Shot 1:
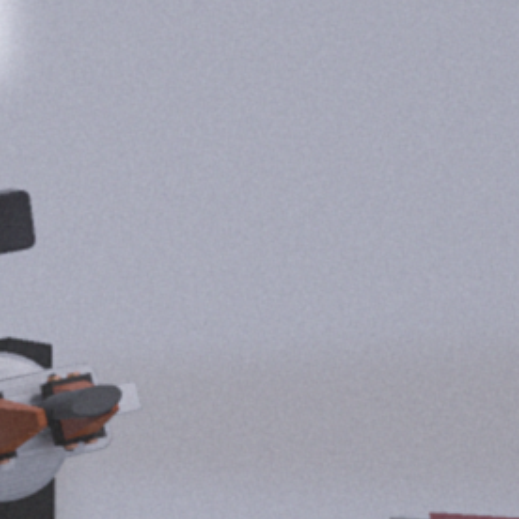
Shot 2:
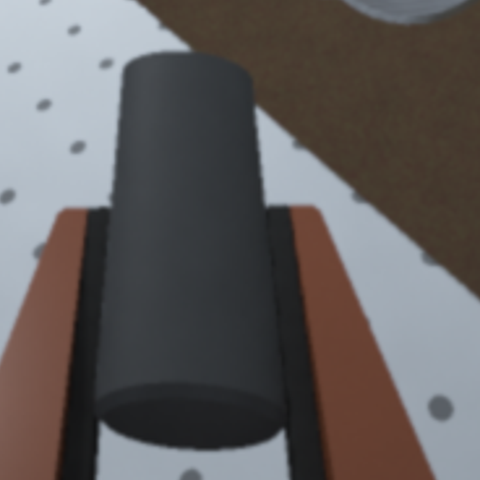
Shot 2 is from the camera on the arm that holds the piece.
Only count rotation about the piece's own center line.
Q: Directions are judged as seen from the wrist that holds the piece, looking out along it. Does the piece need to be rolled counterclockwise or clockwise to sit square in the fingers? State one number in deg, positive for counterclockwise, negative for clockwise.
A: 8

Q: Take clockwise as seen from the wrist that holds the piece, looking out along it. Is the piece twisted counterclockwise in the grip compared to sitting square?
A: no

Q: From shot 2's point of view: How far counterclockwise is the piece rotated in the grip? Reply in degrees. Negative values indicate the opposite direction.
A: -8
